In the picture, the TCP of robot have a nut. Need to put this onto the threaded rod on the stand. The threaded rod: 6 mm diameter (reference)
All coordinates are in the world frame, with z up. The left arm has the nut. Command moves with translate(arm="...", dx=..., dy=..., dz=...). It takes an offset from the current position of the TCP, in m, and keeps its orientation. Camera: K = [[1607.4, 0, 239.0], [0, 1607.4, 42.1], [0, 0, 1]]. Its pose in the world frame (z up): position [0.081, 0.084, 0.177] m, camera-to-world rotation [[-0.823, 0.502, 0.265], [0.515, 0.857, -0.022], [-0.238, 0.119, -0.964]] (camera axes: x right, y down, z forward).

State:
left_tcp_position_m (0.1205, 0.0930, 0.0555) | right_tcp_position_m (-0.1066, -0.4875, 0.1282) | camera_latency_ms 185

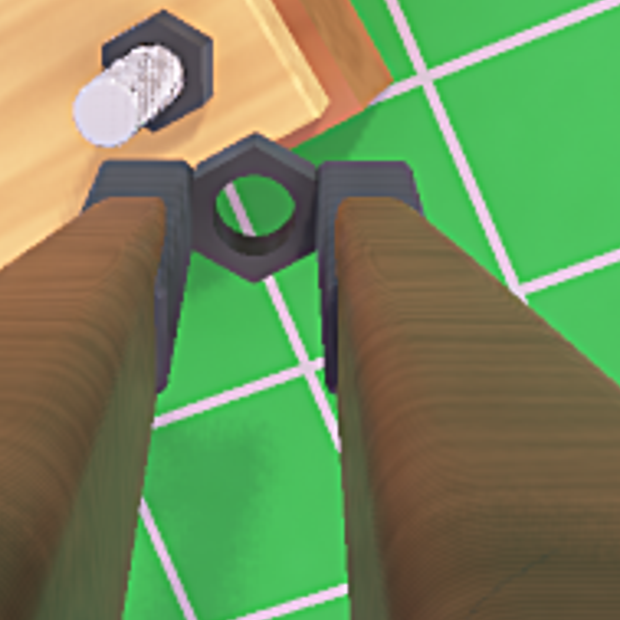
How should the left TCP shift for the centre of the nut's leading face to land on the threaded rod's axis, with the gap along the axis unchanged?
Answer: translate(arm="left", dx=0.0089, dy=-0.0117, dz=0.0009)
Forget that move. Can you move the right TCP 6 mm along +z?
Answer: translate(arm="right", dx=0.0000, dy=0.0000, dz=0.0060)
